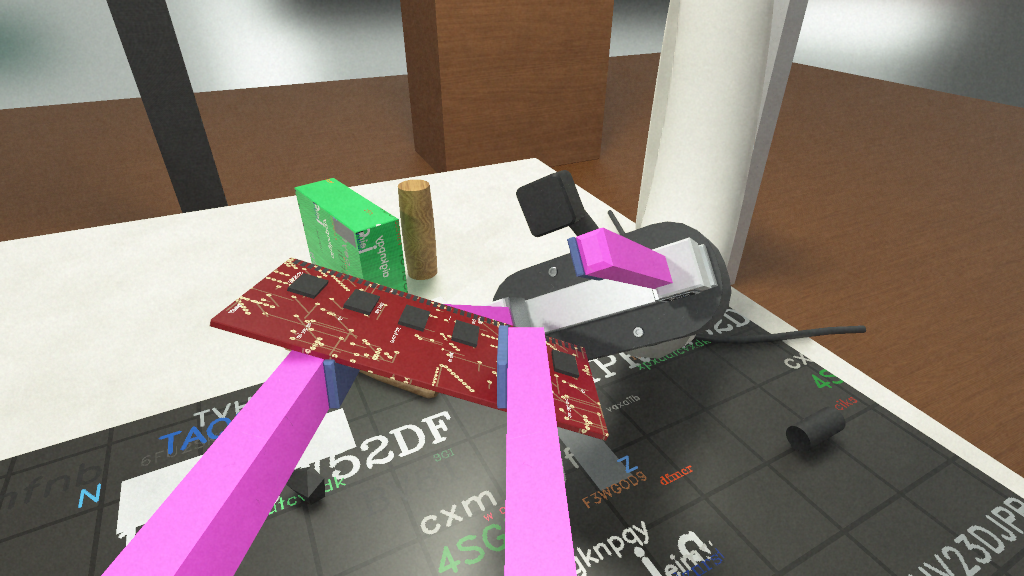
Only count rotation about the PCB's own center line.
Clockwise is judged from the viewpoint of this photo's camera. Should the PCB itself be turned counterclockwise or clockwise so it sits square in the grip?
Counterclockwise
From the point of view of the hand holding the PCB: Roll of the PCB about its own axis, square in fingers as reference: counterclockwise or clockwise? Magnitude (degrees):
Clockwise, 19°
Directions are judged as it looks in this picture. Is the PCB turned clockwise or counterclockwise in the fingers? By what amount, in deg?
Clockwise, 19°
